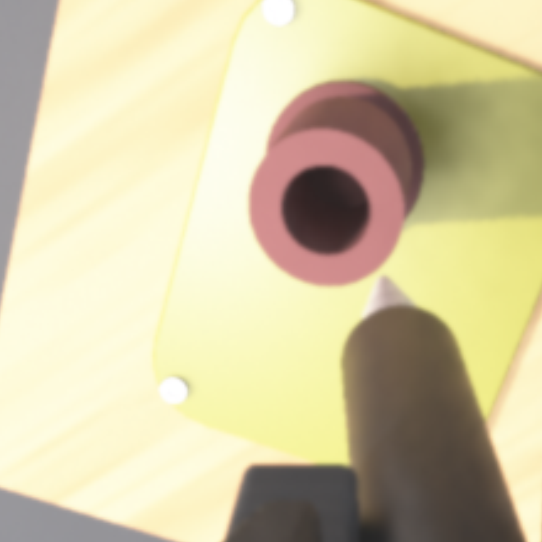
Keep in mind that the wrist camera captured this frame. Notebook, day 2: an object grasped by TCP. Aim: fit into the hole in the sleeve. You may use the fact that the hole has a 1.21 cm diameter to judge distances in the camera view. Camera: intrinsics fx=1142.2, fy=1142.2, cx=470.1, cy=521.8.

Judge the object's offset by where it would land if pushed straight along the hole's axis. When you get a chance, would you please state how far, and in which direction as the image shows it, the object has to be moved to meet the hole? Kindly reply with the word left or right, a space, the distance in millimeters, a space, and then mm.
left 10.0 mm
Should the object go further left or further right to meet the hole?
left
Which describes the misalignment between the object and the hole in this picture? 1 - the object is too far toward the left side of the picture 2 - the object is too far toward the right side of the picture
2
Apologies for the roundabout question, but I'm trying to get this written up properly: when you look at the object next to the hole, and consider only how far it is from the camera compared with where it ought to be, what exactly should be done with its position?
Move it closer to the camera
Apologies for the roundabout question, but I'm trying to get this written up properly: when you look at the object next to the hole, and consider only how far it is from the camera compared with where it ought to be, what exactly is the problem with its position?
It's too far from the camera
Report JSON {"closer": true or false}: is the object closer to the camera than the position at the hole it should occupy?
{"closer": false}
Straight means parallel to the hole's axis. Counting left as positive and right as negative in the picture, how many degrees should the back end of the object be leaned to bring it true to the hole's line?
7°
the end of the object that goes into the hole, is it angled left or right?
left
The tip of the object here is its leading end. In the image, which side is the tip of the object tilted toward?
Left
